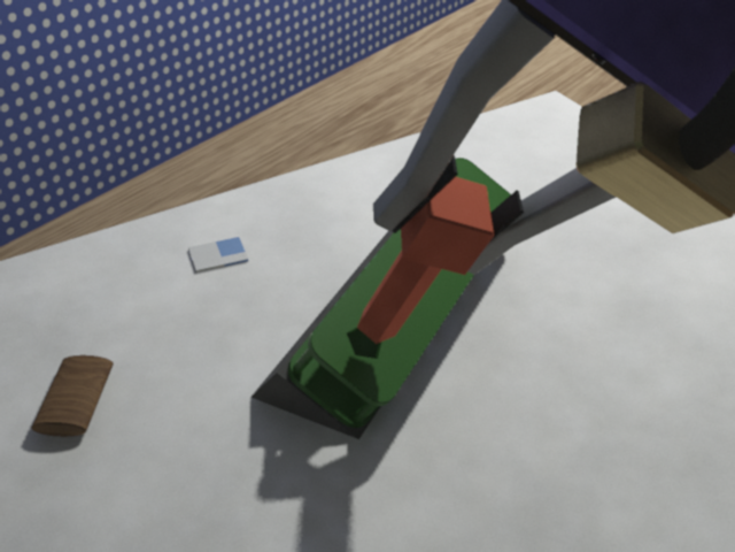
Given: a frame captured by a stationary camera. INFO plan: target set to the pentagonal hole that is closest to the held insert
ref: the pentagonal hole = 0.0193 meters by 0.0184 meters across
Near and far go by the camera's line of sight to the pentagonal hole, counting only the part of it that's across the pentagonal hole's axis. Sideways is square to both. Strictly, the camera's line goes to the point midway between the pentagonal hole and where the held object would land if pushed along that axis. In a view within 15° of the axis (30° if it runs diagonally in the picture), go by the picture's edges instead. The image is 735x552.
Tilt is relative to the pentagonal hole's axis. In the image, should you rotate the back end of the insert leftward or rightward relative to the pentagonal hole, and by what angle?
Rightward, 6°
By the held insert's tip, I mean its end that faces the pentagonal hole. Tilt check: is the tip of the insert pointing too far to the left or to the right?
right
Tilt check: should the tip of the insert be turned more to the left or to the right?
left
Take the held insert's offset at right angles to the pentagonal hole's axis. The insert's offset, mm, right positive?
-1.2 mm
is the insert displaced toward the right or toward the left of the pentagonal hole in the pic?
toward the left
